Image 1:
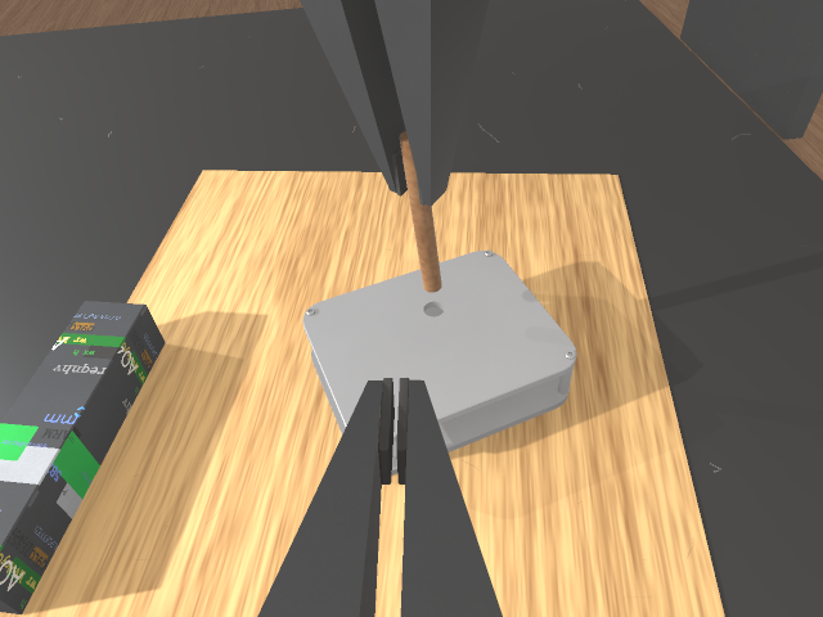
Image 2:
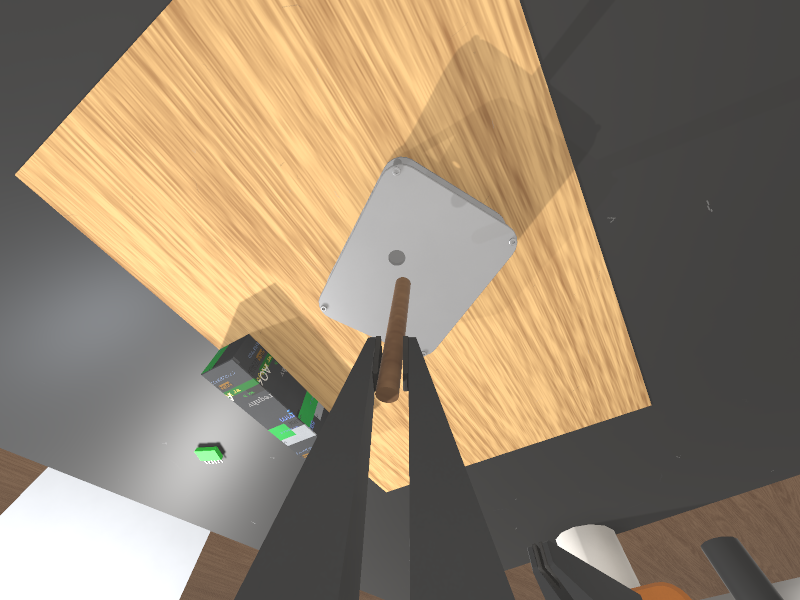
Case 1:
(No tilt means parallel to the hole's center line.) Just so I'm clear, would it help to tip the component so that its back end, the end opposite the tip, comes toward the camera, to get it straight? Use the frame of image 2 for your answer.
Yes

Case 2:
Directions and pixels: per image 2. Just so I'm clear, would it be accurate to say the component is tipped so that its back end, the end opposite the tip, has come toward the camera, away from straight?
No

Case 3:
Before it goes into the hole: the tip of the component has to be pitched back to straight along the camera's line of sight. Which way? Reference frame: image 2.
Away from the lens

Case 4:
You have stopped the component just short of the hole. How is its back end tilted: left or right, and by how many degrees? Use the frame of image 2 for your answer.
Left, 4°

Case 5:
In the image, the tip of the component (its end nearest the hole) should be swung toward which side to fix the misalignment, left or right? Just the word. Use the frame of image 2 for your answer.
left

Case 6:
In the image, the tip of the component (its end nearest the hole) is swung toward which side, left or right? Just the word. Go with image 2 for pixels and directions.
right

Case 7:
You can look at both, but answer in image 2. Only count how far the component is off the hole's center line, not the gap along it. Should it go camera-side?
Yes.

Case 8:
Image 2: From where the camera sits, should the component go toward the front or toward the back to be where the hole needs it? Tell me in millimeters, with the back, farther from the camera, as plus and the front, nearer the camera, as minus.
-5.3 mm

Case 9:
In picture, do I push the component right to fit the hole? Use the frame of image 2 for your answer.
No
